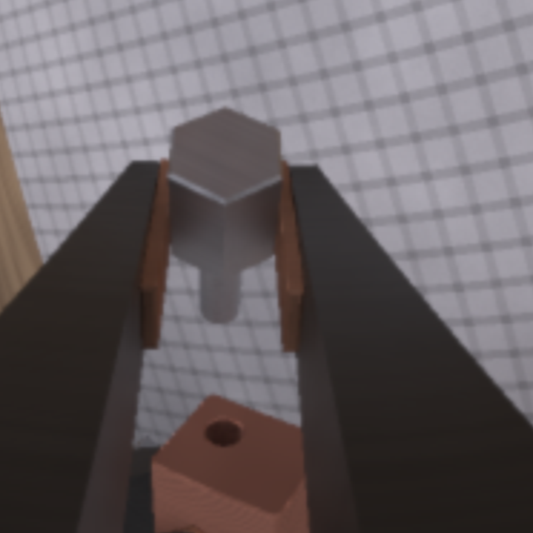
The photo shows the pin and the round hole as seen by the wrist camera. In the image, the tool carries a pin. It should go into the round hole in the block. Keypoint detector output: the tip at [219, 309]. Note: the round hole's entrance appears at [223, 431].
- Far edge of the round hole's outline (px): [224, 418]
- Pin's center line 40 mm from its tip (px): [224, 183]
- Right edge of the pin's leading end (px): [235, 309]
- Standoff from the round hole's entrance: 37.0 mm
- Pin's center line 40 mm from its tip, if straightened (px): [225, 122]
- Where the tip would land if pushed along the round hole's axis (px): [215, 431]
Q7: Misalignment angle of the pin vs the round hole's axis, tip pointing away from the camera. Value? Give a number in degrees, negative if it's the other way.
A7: +19
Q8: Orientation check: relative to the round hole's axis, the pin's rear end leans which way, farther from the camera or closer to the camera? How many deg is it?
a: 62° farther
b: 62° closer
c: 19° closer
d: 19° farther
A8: c
